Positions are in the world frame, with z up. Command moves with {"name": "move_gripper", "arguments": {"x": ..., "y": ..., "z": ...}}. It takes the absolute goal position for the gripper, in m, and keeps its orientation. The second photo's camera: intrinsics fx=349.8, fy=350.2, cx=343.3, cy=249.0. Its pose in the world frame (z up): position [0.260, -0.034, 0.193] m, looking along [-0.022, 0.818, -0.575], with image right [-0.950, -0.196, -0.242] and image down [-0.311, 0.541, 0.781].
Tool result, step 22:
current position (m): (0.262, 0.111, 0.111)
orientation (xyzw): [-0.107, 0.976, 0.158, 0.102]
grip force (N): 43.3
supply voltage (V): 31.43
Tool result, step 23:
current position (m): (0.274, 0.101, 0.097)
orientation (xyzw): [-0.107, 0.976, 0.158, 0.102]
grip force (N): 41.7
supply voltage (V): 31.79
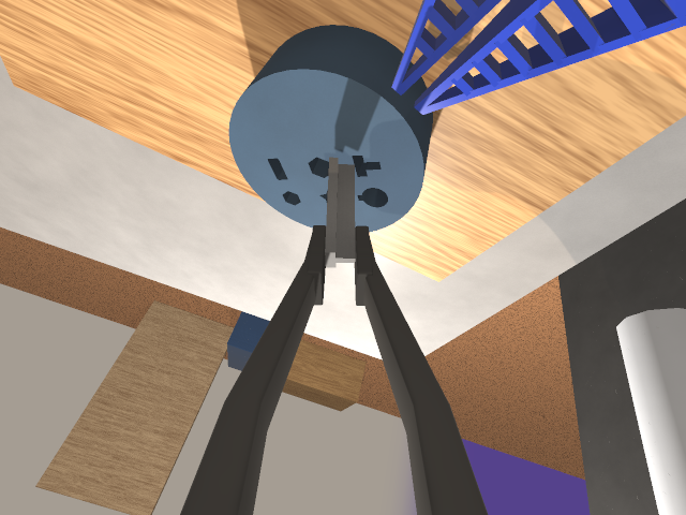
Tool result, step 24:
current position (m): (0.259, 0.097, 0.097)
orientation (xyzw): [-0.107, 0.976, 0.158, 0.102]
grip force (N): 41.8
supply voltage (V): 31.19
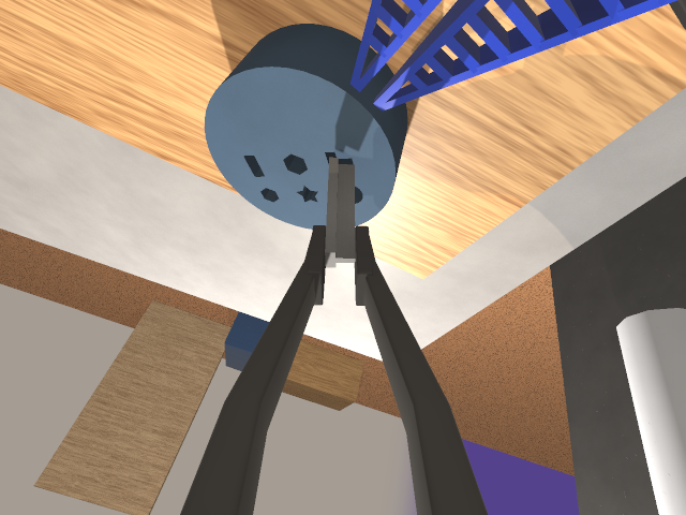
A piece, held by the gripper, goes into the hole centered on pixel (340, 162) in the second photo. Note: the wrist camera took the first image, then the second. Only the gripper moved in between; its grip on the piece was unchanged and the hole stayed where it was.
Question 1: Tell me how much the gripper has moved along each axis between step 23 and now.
(-0.015, -0.004, 0.000)

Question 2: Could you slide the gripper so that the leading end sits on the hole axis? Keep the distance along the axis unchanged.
{"name": "move_gripper", "arguments": {"x": 0.261, "y": 0.101, "z": 0.097}}

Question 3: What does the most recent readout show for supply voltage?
31.19 V

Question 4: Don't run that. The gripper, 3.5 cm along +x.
{"name": "move_gripper", "arguments": {"x": 0.294, "y": 0.097, "z": 0.097}}
